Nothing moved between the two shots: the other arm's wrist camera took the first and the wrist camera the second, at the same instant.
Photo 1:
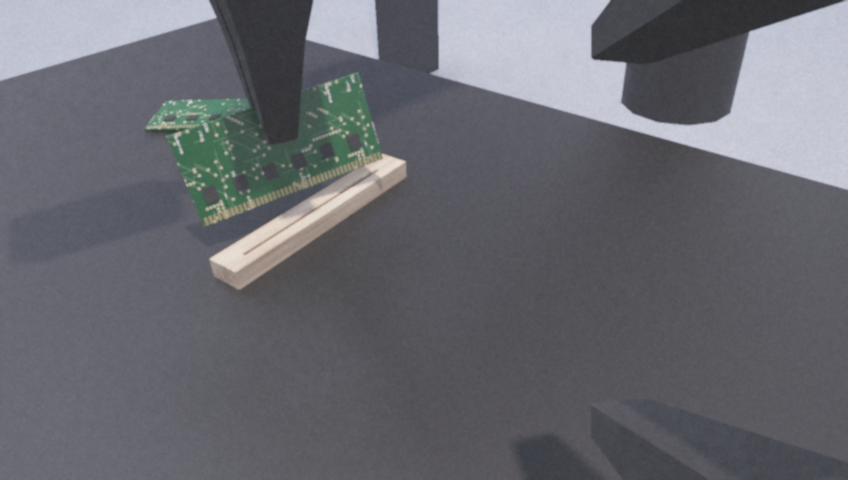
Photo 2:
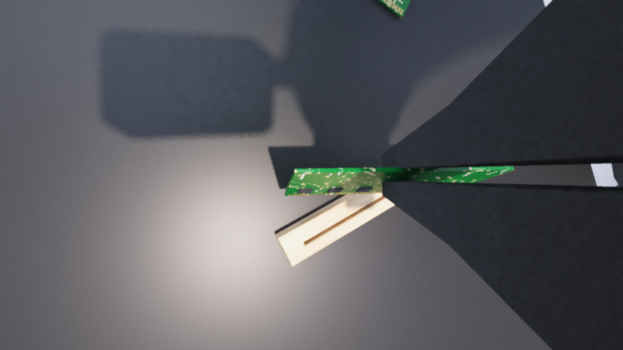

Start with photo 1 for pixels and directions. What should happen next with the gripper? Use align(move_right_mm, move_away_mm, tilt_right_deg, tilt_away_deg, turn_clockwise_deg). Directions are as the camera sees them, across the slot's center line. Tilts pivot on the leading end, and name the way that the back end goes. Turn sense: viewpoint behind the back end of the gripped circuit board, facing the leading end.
align(7.9, -4.4, 10, -13, -27)
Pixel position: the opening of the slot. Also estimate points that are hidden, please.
(316, 207)
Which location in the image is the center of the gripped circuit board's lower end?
(297, 191)
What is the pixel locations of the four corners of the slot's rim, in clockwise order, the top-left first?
(245, 250), (373, 169), (376, 170), (248, 252)
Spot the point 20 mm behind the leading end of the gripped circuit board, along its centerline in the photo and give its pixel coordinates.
(283, 151)
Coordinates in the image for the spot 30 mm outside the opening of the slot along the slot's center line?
(309, 150)
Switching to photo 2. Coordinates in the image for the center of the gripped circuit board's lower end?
(371, 192)
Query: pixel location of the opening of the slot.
(375, 202)
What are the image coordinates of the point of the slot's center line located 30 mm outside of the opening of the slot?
(408, 208)
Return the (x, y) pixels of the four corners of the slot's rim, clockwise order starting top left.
(306, 240), (433, 166), (434, 169), (308, 244)
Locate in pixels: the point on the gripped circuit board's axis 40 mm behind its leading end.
(408, 171)
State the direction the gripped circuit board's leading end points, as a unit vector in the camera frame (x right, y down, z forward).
[-0.17, 0.26, 0.95]
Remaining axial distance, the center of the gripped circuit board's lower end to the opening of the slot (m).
0.0075 m
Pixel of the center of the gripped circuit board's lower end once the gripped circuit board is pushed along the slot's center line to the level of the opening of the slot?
(364, 191)
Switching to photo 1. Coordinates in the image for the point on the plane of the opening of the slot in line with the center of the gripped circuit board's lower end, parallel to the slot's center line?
(299, 204)
